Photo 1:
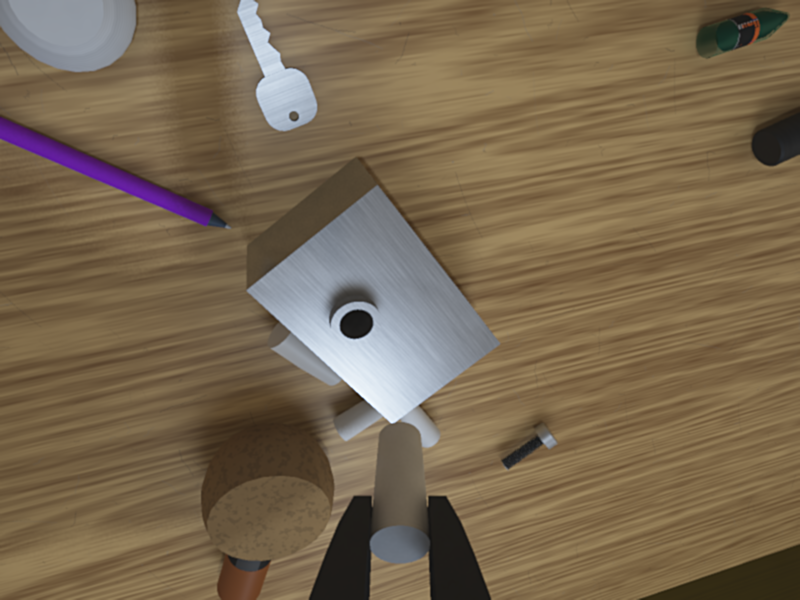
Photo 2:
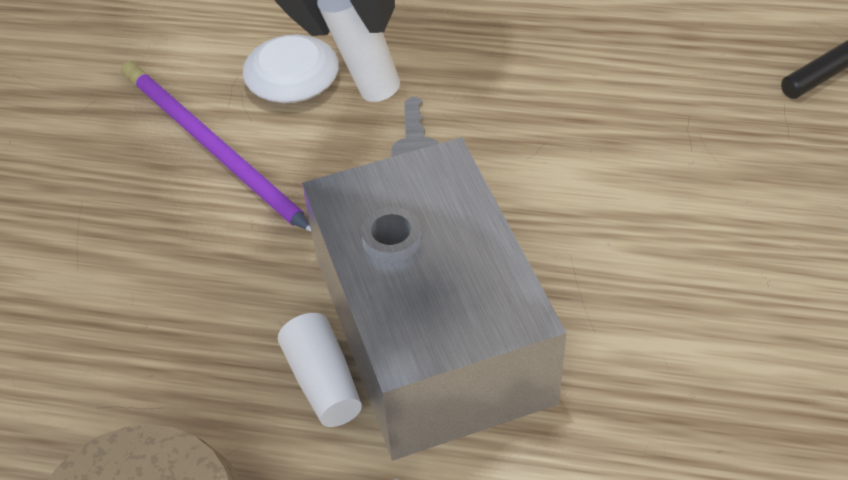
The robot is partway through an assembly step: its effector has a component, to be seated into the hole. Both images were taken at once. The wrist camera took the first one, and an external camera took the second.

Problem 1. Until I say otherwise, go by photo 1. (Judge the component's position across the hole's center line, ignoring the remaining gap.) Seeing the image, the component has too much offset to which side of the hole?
The right
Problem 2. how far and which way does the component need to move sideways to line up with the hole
1 mm left
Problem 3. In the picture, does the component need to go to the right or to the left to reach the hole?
It needs to go to the left.
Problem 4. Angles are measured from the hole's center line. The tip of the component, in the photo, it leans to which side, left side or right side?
right
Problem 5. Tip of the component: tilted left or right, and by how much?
Right by 14°
